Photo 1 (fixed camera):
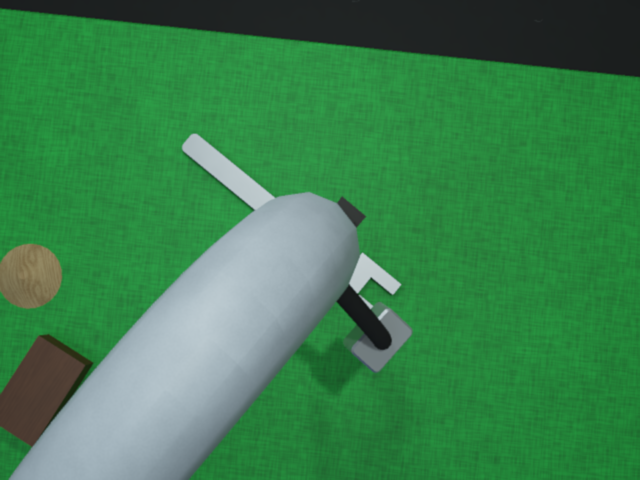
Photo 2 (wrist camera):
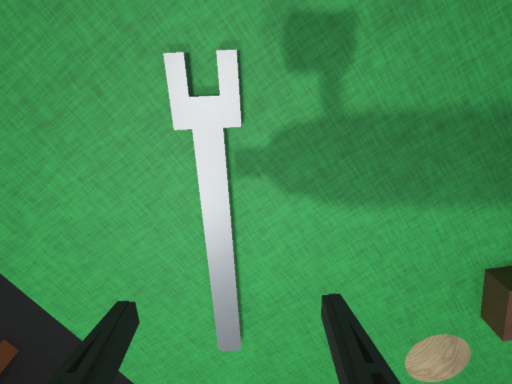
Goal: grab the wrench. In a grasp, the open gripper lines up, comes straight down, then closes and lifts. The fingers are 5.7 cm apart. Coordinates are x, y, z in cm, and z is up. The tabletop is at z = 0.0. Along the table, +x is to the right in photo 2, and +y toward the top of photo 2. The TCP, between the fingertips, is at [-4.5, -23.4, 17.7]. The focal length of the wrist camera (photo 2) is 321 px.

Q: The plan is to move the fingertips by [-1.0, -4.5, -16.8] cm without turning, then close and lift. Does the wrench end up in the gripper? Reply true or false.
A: true

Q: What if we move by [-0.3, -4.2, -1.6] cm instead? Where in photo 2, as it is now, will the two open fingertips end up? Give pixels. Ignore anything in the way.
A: [157, 365] and [298, 361]

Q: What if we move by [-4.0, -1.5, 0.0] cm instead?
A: [23, 349] and [196, 343]
